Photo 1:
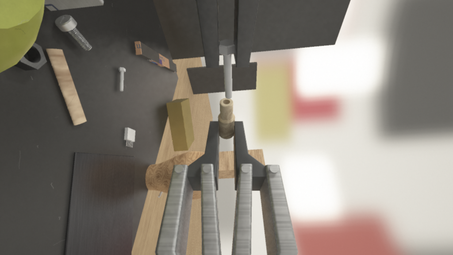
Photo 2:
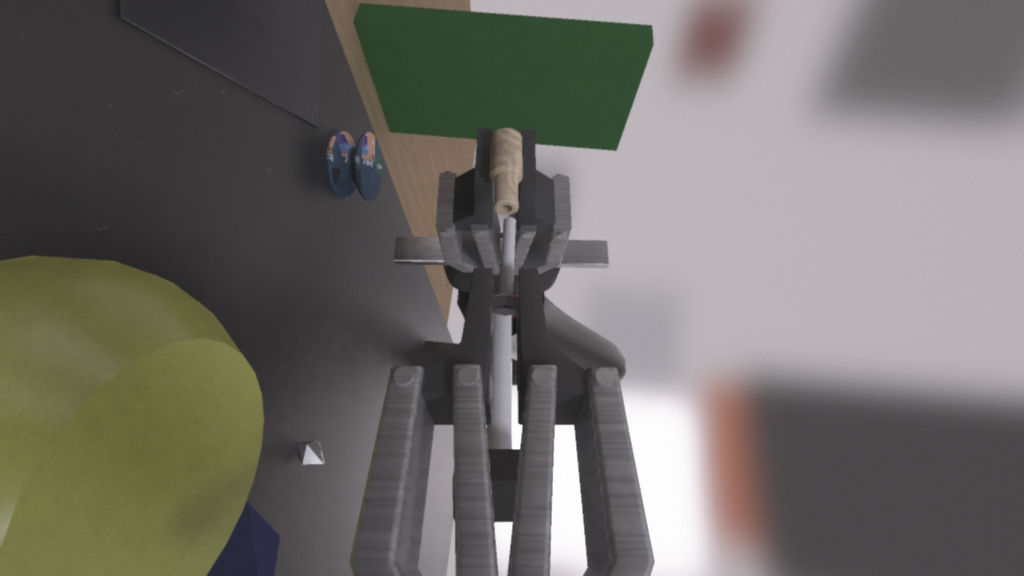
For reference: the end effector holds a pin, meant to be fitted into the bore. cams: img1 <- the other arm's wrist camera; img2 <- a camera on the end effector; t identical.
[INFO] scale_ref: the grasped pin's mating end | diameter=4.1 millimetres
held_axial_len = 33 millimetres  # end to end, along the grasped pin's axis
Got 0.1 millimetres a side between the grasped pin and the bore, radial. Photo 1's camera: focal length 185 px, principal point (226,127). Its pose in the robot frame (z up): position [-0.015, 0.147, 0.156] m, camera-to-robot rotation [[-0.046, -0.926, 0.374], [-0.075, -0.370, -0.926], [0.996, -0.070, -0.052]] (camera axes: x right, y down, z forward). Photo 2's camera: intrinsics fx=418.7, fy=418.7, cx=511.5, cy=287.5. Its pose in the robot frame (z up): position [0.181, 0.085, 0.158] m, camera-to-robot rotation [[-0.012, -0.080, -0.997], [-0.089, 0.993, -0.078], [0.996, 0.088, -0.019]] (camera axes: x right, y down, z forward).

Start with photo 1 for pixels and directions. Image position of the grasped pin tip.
(228,97)
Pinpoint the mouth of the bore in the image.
(226,101)
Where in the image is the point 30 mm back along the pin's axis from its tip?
(226,48)
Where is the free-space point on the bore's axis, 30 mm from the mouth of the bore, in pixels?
(226,55)
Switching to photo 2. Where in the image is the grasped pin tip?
(509,219)
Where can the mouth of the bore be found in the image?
(505,208)
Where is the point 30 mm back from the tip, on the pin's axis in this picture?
(505,303)
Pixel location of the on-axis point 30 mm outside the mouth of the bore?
(504,290)
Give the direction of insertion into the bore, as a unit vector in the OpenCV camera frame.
[0.00, -0.91, 0.41]
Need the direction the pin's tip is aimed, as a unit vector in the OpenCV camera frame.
[0.04, -0.92, 0.39]
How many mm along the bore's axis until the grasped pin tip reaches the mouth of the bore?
4 mm
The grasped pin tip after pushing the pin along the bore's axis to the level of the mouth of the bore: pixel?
(509,209)
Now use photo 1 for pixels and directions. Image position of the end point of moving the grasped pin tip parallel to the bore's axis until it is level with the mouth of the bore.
(228,102)
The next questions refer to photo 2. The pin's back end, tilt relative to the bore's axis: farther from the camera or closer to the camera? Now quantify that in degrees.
Farther, 0.9°
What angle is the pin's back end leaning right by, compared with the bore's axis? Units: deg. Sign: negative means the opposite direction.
-2.2
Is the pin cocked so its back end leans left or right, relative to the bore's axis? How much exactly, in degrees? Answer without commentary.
Left, 2.2°
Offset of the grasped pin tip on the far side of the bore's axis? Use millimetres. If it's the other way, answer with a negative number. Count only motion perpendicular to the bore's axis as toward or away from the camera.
0
